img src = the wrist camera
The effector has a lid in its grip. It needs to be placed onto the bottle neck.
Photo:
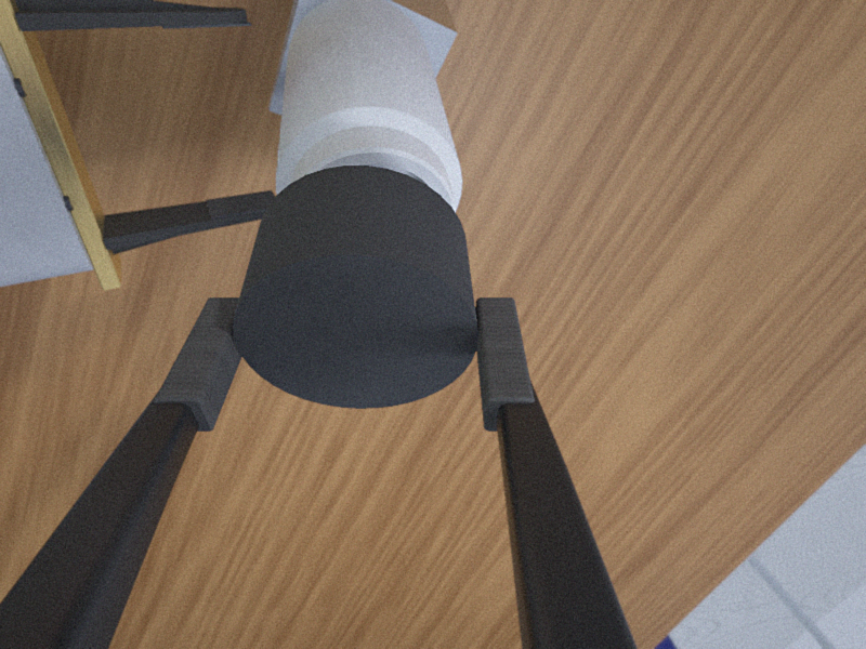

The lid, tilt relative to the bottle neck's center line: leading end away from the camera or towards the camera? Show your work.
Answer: Leading end at (364, 255)
30 mm back along its center line: (359, 340)
If it were straight, that would be at (371, 342)
The difference has a component of 2.4 px towards the camera
At about 2.58 px/mm, that's 2.4 / 2.58 = 0.9 mm
Its rear end leans asin(0.9 / 30) = 2° that way, so its leading end points away from the camera
So: Away

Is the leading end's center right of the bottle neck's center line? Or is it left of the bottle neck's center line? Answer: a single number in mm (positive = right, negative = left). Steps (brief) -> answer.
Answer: Leading end at (364, 255), bottle neck at (374, 223)
Gap along the axis ≈ 22.5 mm
Pushed straight on, it lands at (361, 203)
Its miss has a component of 11.4 px left
Scale that way ≈ 3.3 px/mm
Offset = 11.4 / 3.3 = 3.5 mm
So: -3.5

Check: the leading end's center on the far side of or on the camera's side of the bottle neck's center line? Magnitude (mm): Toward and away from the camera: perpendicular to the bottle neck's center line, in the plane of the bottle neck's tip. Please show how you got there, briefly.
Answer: Leading end at (364, 255), bottle neck at (374, 223)
Gap along the axis ≈ 22.5 mm
Pushed straight on, it lands at (361, 203)
Its miss has a component of 20.5 px towards the camera
Scale that way ≈ 2.61 px/mm
Offset = 20.5 / 2.61 = 7.9 mm
So: Camera's side, 7.9 mm

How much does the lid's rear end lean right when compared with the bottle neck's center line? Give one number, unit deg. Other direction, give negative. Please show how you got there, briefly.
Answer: Leading end at (364, 255)
30 mm back along its center line: (359, 340)
If it were straight, that would be at (371, 342)
The difference has a component of 11.6 px left
At about 4.29 px/mm, that's 11.6 / 4.29 = 2.7 mm
Its rear end leans asin(2.7 / 30) = 5° that way, so its leading end points right
So: -5

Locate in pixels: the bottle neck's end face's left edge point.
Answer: (292, 228)

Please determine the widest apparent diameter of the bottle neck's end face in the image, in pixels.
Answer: 161 px

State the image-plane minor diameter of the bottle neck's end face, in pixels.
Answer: 126 px

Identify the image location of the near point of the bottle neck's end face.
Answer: (369, 152)

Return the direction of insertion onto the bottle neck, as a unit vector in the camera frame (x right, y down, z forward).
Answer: [-0.13, -0.77, 0.62]

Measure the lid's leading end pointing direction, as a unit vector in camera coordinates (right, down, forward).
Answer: [-0.04, -0.76, 0.65]

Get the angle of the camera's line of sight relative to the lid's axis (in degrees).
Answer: 42°

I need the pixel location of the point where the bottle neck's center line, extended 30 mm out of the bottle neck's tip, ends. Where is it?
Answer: (380, 294)
